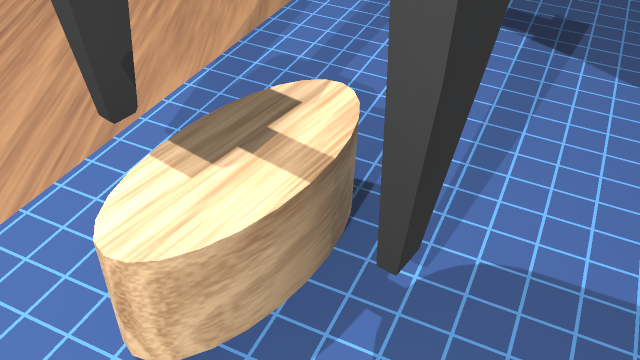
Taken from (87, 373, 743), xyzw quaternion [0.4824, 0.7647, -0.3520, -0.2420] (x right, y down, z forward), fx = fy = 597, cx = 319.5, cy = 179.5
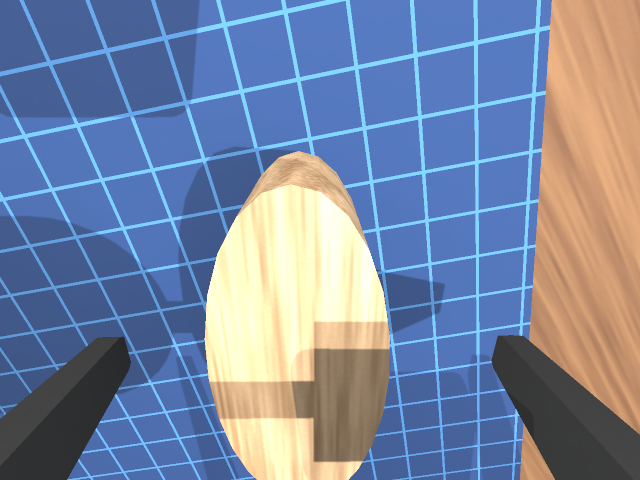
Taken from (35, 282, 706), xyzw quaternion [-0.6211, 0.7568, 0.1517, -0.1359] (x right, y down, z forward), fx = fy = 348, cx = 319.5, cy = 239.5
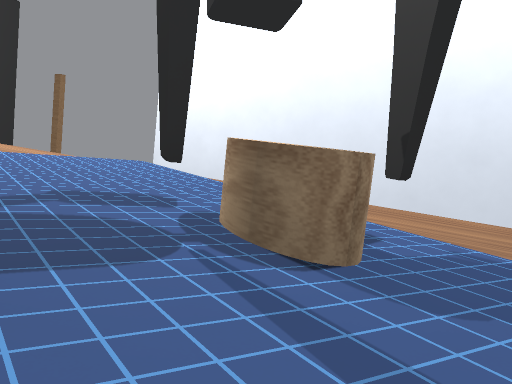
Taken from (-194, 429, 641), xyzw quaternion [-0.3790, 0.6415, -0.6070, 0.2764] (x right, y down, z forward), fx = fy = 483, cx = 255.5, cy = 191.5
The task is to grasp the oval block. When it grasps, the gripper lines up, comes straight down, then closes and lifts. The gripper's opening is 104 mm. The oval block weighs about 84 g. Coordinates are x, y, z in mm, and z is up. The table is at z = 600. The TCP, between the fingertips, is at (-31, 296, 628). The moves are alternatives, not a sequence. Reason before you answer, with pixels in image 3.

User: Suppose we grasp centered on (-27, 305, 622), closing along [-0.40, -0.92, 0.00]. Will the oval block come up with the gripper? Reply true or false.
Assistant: Open fingertips: (150, 173) and (384, 193)
Their height above the table: 22 mm
Way in: clear.
The fingers overlap it by 18 mm from their tips.
Width at the pads: 46 mm
Once gripped, the pads press on it about 5° from head-on.
Weight: about 84 g
Center of mass: (285, 189), 1 mm horizontally from the middle of where it's gripped
The pads can hold that.
Answer: true

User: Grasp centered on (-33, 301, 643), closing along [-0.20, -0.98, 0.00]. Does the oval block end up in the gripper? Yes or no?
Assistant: Open fingertips: (171, 121) and (392, 146)
Their height above the table: 43 mm
Way in: clear.
Between the pads: nothing. They close 4 mm short of it.
Answer: No

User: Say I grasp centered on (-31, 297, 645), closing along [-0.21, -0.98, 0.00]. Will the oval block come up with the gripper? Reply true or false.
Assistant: Open fingertips: (179, 118) and (395, 143)
Their height above the table: 45 mm
Way in: clear.
Between the pads: nothing. They close 5 mm short of it.
Answer: false

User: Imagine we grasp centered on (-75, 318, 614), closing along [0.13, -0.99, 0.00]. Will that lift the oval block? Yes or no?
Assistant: Open fingertips: (196, 234) and (404, 220)
Their height above the table: 14 mm
Way in: clear.
The fingers overlap it by 26 mm from their tips.
They meet a corner or a slope.
That's too steep for friction to hold.
Answer: No

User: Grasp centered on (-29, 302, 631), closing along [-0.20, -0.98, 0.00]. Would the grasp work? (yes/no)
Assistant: Open fingertips: (162, 154) and (380, 172)
Their height above the table: 31 mm
Way in: clear.
The fingers overlap it by 9 mm from their tips.
Width at the pads: 45 mm
Once gripped, the pads press on it head-on.
Weight: about 84 g
Center of mass: (285, 189), 1 mm horizontally from the middle of where it's gripped
The pads can hold that.
Answer: yes
